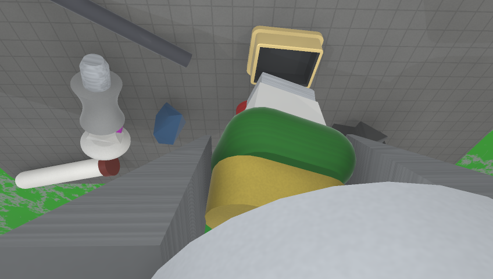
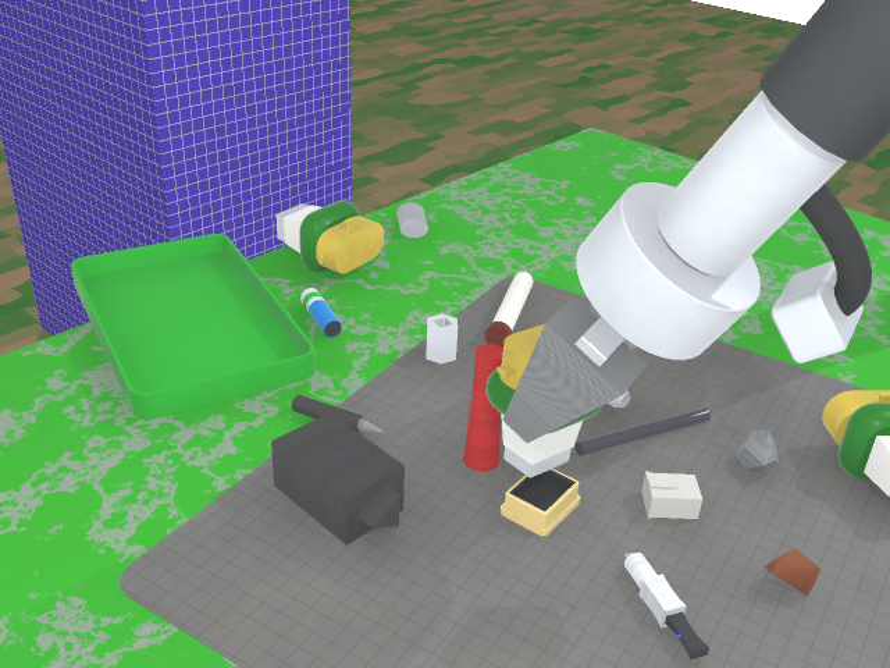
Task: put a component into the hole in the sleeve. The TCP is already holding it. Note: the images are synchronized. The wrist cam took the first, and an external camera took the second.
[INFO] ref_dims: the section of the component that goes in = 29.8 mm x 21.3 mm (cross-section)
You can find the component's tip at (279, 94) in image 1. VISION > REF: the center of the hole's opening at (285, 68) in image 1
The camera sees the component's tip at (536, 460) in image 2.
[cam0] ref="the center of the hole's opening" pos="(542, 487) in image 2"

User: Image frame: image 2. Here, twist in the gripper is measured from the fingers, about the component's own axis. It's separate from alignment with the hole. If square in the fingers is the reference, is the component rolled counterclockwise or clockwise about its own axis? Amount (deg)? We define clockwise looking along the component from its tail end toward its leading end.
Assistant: 20 degrees clockwise
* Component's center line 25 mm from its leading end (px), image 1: (279, 129)

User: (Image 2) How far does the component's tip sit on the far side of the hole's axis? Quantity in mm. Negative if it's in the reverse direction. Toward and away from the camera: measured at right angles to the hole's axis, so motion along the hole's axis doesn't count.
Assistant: 6

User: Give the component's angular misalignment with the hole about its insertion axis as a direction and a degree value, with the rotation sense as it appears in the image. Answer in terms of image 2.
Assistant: clockwise 14 deg

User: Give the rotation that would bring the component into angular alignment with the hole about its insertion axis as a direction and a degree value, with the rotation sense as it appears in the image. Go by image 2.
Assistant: anticlockwise 14 deg
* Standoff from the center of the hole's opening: 13 mm

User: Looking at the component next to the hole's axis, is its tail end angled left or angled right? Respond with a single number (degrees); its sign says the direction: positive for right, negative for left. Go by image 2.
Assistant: 1
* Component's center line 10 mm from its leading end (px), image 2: (538, 445)
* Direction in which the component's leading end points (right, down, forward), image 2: [-0.09, 0.89, 0.45]
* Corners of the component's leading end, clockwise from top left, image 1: (263, 71), (312, 89), (294, 113), (248, 98)
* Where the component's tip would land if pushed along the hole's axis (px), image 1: (277, 78)
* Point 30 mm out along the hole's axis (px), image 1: (291, 106)
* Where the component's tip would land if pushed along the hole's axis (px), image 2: (534, 479)
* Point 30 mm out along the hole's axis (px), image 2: (548, 444)
